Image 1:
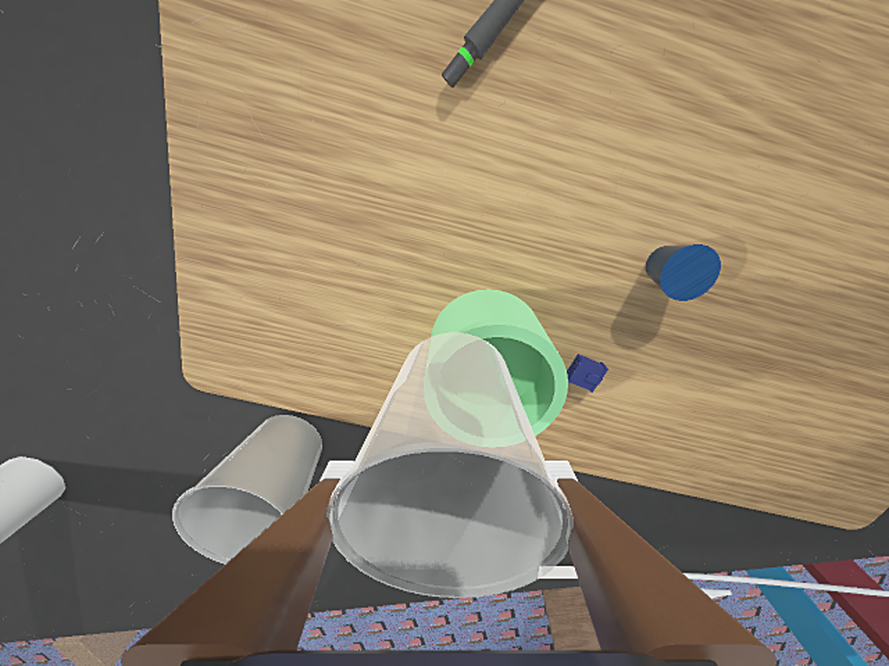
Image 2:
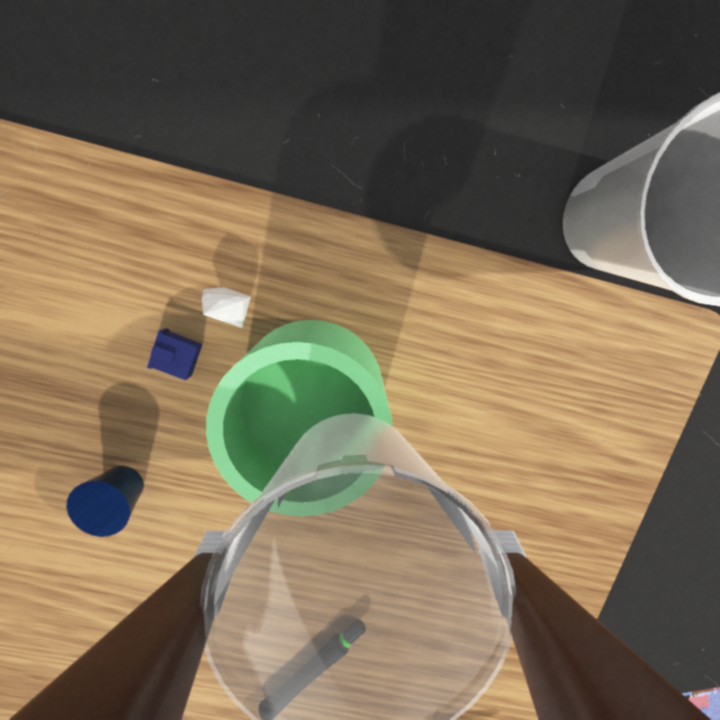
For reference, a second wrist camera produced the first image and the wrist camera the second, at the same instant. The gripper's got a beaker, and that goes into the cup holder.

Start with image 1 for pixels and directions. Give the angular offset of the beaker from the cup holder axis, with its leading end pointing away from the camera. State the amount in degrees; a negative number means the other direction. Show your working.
If it were straight, the beaker would be seen about 31° from end-on
It's seen about 36° from end-on
Its back end leans 36 - 31 = 5° away from the camera, so its leading end points toward the camera
Answer: -5

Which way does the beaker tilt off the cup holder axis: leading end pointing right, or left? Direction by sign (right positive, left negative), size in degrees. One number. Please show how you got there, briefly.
Leading end at (455, 378)
50 mm back along its center line: (451, 468)
If it were straight, that would be at (454, 458)
The difference has a component of 4.8 px left
At about 3.03 px/mm, that's 4.8 / 3.03 = 1.6 mm
Its back end leans asin(1.6 / 50) = 2° that way, so its leading end points right
Answer: 2

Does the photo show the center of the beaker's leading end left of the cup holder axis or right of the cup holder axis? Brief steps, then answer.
Leading end at (455, 378), cup holder at (495, 391)
Gap along the axis ≈ 9.9 mm
Pushed straight in, it lands at (455, 367)
Its miss has a component of 37.6 px left
Scale that way ≈ 2.02 px/mm
Offset = 37.6 / 2.02 = 18.6 mm
Answer: Left

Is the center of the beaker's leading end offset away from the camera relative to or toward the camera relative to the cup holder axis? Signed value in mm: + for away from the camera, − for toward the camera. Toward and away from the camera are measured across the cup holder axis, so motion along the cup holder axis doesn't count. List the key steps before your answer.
Image 1: leading end at (455, 378), cup holder at (495, 391)
Image 2: leading end at (352, 476), cup holder at (299, 433)
Let g be the gap along the axis, d the offset away from image 1's camera, and s the offset to the right in image 1
s ≈ -18.6 mm
In image 1 it looks -8.6 mm out along the axis: 0.56 g + 0.83 d + 0.08 s = -8.6
In image 2 it looks 10.2 mm out along the axis: 0.41 g - 0.84 d + 0.36 s = 10.2
Solving: g = 9.9 mm, d = -15.3 mm
Answer: -15.3

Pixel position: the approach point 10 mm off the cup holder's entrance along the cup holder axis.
(497, 402)

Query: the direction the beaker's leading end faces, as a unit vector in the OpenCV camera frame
[0.04, -0.47, 0.88]

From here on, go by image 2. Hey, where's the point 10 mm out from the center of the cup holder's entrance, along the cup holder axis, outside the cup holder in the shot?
(296, 444)

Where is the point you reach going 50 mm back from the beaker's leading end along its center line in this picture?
(356, 555)

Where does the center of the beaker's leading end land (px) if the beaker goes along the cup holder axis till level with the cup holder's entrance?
(352, 464)
